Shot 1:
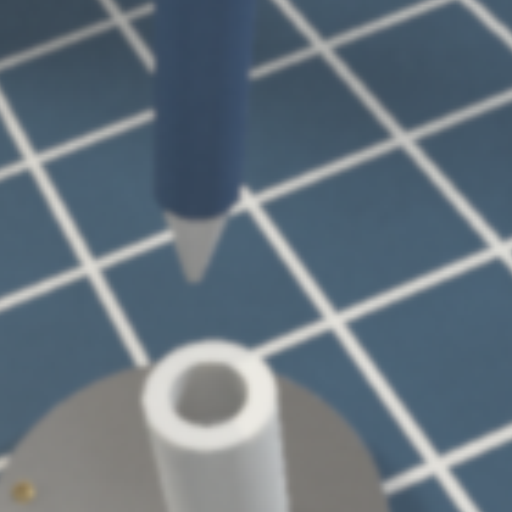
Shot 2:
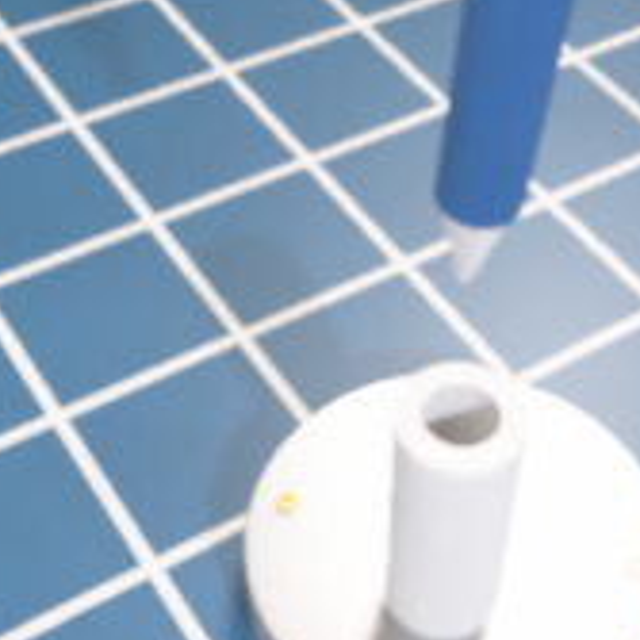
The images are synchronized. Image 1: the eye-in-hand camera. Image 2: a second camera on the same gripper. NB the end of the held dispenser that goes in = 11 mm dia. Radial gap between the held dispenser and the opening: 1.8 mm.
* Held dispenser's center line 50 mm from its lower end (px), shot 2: (513, 24)
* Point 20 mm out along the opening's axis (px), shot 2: (470, 336)

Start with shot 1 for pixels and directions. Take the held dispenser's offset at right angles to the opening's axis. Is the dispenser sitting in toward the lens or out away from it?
in

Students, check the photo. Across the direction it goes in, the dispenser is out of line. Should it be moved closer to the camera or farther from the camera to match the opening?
Farther
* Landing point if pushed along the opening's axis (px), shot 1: (214, 404)
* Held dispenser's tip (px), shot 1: (193, 277)

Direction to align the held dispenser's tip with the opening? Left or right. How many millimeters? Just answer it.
Left, 1 mm

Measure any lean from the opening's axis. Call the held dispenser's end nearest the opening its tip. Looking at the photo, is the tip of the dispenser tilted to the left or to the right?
To the left.

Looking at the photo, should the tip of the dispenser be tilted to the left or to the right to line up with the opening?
To the right.

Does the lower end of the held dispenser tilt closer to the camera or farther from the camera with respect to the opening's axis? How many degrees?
0°
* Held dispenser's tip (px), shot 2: (463, 276)
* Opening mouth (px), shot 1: (208, 393)
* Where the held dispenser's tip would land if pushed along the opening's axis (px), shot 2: (448, 421)
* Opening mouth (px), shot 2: (461, 414)
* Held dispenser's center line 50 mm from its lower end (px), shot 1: (203, 12)
